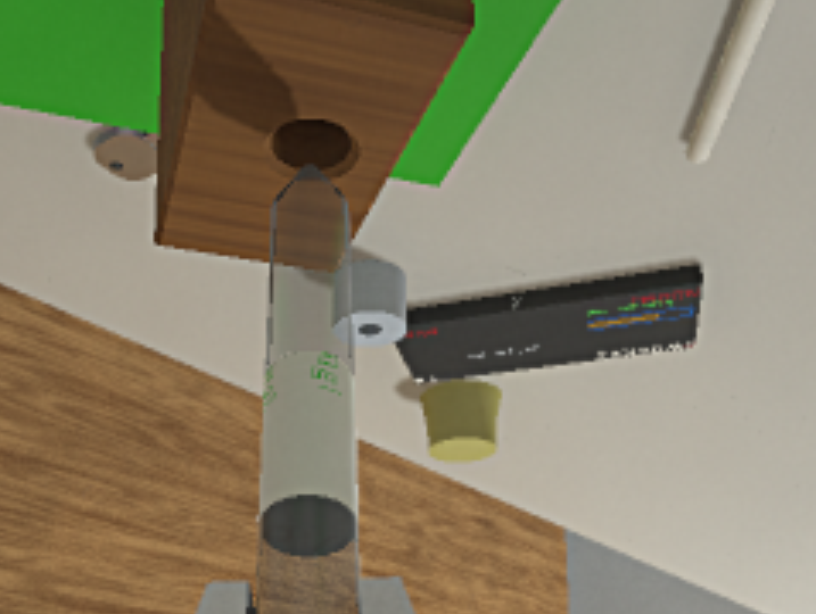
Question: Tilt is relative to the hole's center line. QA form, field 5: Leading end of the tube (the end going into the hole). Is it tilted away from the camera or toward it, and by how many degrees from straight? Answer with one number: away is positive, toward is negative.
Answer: 22°
